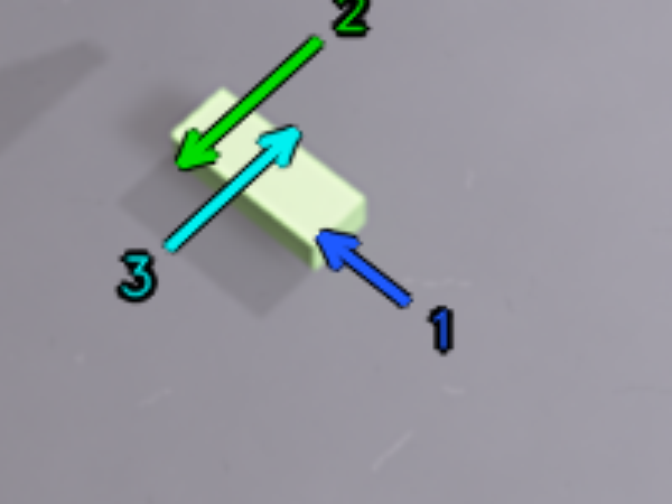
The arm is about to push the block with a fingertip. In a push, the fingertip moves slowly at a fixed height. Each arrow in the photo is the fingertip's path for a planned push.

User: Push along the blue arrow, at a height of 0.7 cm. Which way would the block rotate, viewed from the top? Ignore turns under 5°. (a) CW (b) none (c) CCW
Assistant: b
